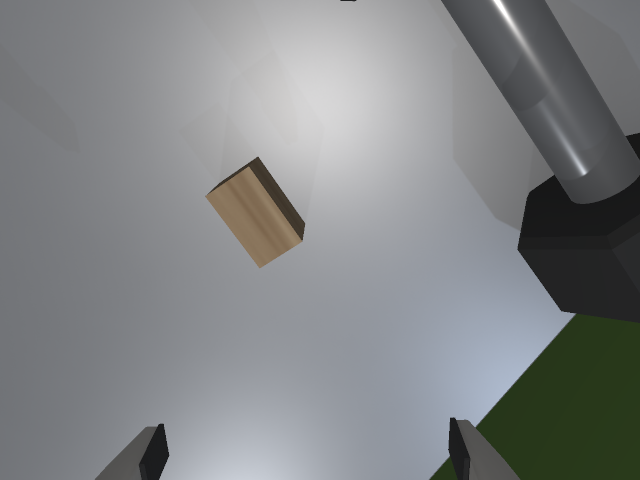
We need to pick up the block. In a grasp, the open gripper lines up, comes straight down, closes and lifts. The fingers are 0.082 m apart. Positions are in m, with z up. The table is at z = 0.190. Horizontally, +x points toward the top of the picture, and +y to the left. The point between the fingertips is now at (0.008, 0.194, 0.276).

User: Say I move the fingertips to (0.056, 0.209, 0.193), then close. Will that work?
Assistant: Yes.

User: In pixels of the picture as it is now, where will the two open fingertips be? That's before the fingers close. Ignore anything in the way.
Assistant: (183, 207) and (376, 201)
